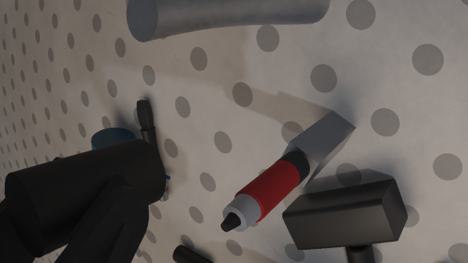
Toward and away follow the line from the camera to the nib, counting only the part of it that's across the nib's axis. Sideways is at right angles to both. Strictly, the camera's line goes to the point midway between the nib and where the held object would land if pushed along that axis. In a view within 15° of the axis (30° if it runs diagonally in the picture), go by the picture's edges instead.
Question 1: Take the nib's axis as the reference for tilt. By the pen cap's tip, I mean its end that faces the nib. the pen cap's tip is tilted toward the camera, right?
no
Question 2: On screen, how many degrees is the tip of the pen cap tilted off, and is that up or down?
5.0°, down
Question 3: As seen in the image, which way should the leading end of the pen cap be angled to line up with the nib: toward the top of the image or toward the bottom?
top
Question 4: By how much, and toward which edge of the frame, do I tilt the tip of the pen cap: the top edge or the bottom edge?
5.0° toward the top edge
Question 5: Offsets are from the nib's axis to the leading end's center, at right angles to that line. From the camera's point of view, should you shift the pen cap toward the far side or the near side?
The far side
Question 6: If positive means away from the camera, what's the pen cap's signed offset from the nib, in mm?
-21.4 mm
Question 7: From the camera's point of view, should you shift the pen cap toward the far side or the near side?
The far side
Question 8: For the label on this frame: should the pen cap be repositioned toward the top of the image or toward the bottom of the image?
Bottom
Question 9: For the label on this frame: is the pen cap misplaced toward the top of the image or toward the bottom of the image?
Top
